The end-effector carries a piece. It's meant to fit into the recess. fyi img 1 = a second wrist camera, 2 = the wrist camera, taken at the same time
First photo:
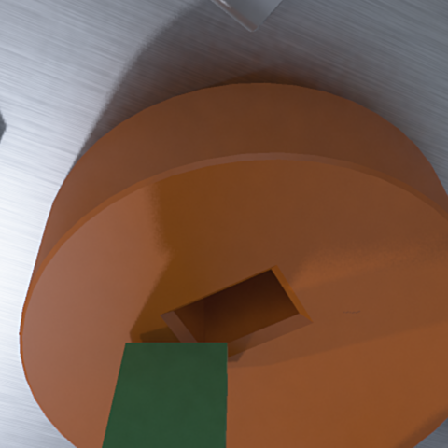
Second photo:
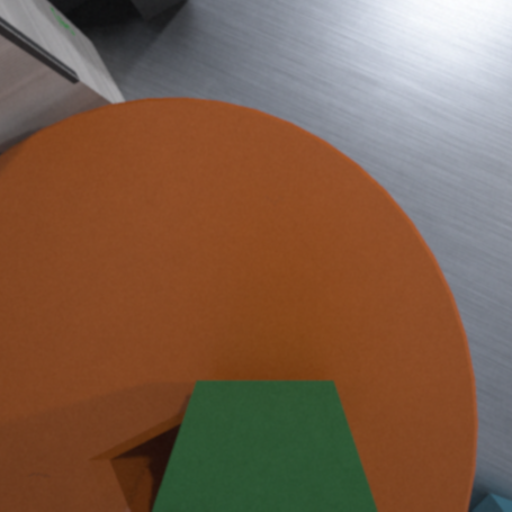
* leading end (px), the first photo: [177, 365]
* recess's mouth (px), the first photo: [237, 318]
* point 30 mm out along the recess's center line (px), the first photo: [247, 441]
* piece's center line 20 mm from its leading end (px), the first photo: [168, 436]
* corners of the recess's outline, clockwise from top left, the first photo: [173, 317], [272, 275], [300, 320], [205, 359]
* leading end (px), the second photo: [265, 419]
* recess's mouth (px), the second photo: [185, 477]
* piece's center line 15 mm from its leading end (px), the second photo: [265, 491]
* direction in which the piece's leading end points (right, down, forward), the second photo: [0.00, 0.00, 1.00]
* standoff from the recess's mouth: 2.6 mm
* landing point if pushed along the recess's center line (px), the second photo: [266, 412]
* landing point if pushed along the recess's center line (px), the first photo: [177, 356]
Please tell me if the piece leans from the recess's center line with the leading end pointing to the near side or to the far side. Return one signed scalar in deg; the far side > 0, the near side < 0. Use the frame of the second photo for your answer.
-5.7
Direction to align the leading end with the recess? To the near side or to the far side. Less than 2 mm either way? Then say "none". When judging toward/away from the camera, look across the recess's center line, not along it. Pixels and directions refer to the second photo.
far side
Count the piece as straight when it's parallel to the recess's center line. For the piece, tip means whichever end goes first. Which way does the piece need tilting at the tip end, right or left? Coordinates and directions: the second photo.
Right
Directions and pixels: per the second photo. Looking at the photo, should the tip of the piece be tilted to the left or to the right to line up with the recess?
To the right.
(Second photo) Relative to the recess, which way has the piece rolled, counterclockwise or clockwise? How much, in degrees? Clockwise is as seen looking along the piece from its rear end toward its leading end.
clockwise, 27.0°
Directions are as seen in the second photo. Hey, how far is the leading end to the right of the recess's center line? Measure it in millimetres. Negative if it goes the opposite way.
+9.2
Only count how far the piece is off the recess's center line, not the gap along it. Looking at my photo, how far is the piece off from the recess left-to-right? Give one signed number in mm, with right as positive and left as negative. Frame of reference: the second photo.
+9.2 mm
